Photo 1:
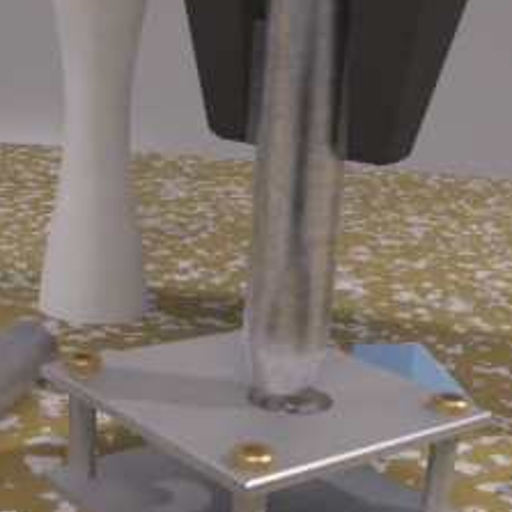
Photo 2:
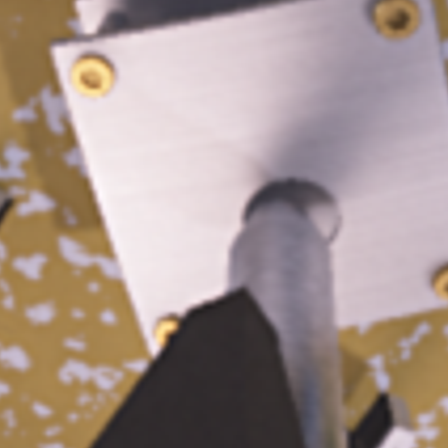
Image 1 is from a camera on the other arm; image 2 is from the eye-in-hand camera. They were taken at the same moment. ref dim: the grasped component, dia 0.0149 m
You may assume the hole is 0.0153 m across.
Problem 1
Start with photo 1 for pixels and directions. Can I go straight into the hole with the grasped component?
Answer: No. Move the grasped component 1.6 mm right and 0.7 mm farther from the camera. Then push it straight in.
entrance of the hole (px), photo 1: [289, 398]
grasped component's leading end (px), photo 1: [281, 385]
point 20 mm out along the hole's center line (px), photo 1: [299, 287]
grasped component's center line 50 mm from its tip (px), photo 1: [307, 86]
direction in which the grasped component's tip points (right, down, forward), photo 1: [-0.08, 0.93, 0.36]
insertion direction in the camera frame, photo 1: [-0.08, 0.93, 0.36]
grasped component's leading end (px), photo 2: [279, 227]
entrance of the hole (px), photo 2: [291, 220]
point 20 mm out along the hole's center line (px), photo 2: [292, 290]
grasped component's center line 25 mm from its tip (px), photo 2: [279, 320]
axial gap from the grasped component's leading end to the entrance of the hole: 2.6 mm
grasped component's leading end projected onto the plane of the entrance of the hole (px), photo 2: [279, 219]
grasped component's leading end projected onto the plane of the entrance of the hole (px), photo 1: [280, 399]
